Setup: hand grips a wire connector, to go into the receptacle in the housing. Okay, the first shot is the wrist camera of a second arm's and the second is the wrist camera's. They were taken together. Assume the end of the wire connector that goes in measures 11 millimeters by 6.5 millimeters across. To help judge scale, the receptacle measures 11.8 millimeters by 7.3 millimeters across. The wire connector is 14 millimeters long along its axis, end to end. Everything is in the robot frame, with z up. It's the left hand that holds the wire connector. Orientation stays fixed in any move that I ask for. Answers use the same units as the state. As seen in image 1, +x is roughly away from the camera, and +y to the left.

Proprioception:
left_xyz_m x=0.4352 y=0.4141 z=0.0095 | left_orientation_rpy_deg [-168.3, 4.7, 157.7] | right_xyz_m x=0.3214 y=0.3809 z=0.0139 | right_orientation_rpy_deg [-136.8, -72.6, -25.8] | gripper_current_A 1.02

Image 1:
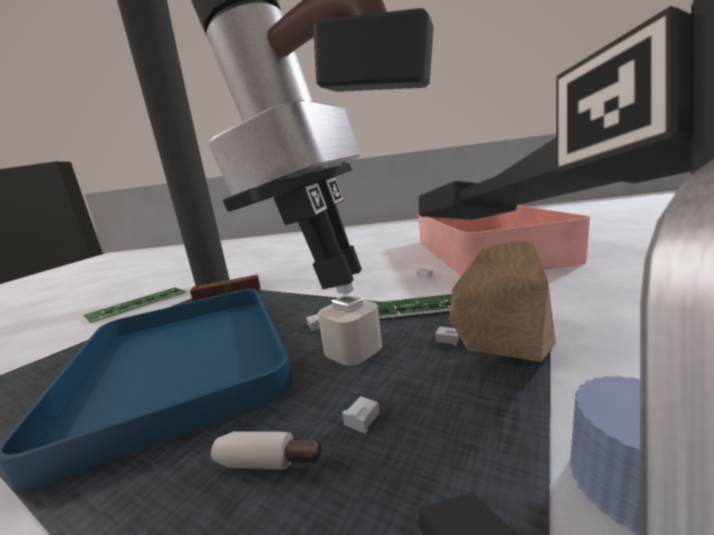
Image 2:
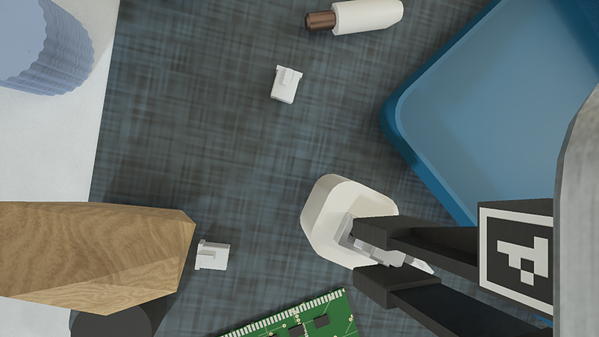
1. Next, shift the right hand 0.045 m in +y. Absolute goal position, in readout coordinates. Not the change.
x=0.3214 y=0.4259 z=0.0139
